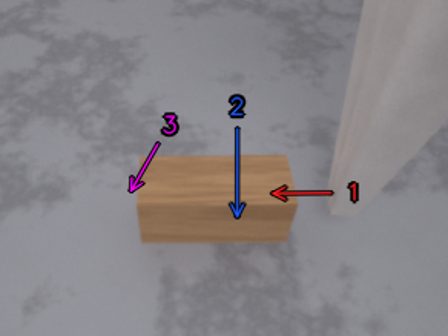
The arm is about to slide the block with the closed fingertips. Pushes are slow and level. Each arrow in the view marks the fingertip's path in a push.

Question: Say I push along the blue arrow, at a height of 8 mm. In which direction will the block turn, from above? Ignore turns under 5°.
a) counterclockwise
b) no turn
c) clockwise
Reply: c
